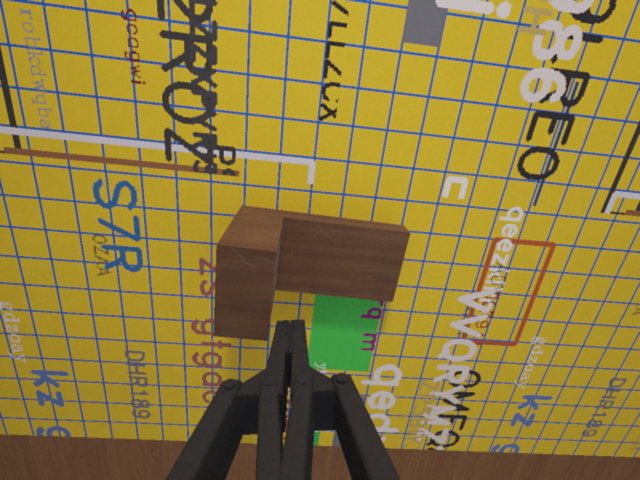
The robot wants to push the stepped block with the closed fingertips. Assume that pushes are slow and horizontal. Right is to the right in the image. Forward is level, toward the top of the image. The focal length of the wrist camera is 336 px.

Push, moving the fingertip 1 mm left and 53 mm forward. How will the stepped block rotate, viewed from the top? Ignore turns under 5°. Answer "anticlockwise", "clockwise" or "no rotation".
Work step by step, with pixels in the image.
The push goes from [291, 336] to [285, 242].
In the image, it goes mostly up.
The center of mass is at [290, 262]. Projected to the push's height, it's at [287, 294].
The push's line passes through the center of mass.
Pushing up, through the center of mass, slides it with almost no turn.
Answer: no rotation
